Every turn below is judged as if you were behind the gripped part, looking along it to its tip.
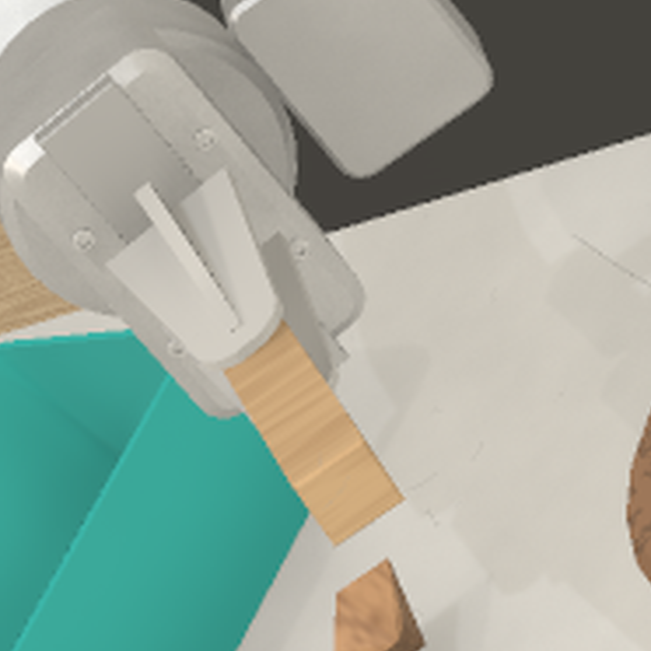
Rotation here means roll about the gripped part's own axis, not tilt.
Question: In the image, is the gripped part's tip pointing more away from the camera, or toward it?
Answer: toward
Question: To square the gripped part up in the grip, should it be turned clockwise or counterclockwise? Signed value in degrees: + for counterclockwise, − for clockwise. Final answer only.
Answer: -5.6
